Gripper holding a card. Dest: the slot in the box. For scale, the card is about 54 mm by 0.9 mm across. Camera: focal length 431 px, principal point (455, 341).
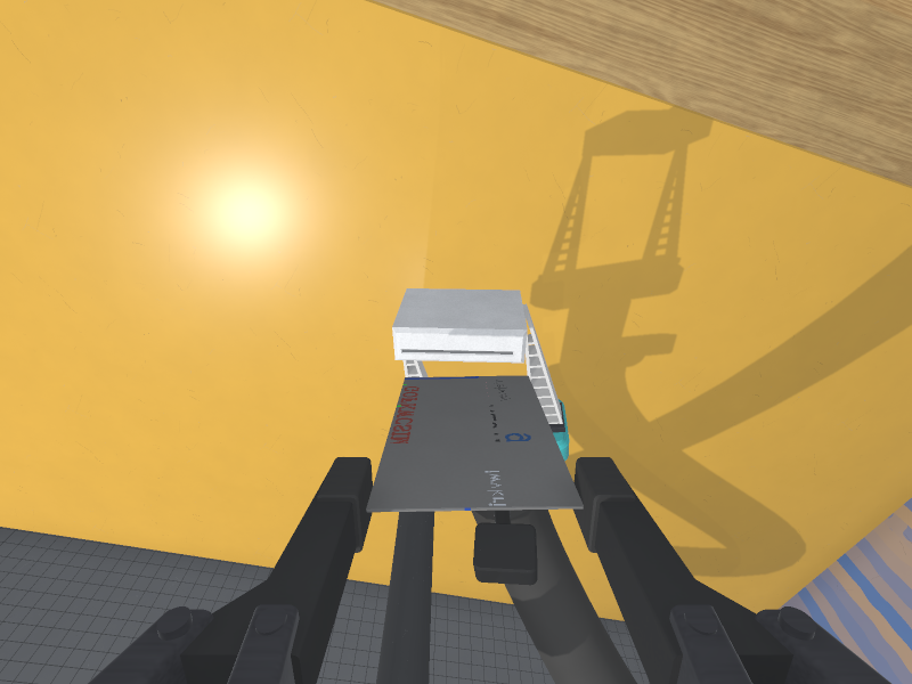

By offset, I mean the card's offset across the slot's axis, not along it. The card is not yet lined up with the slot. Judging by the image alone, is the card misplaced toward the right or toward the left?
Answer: Toward the right
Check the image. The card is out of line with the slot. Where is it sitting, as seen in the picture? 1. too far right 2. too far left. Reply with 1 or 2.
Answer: 1
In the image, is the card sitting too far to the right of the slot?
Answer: Yes
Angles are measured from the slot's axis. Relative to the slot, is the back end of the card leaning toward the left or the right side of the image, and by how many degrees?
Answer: Toward the right side, 2 degrees
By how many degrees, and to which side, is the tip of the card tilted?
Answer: 2° to the left
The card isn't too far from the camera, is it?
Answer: No, it isn't.
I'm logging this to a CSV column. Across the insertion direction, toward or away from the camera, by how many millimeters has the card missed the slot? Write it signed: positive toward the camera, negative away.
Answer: 3.2
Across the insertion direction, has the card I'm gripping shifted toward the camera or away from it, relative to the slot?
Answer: It has shifted toward the camera.
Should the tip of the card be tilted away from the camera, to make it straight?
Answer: No
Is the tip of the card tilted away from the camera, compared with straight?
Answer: Yes
